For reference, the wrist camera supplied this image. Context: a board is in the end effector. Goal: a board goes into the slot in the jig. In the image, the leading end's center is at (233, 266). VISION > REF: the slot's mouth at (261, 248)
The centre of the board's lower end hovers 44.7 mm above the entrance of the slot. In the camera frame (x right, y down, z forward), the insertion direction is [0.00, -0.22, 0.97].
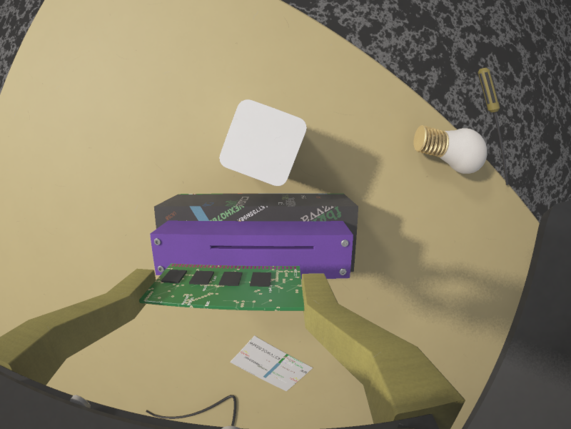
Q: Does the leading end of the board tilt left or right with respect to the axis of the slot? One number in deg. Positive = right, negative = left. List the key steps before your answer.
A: Leading end at (233, 266)
30 mm back along its center line: (221, 294)
If it were straight, that would be at (221, 294)
The difference has a component of 0.0 px left
At about 2.35 px/mm, that's 0.0 / 2.35 = 0.0 mm
Its tail end leans asin(0.0 / 30) = 0° that way
Answer: 0

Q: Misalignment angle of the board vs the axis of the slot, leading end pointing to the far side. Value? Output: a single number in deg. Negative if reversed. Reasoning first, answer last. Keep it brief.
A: If it were straight, the board would be seen about 26° from end-on
It's seen about 26° from end-on
Its tail end leans 26 - 26 = 0°
Answer: 0

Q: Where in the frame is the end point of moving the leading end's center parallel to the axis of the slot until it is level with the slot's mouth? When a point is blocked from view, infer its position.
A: (244, 239)
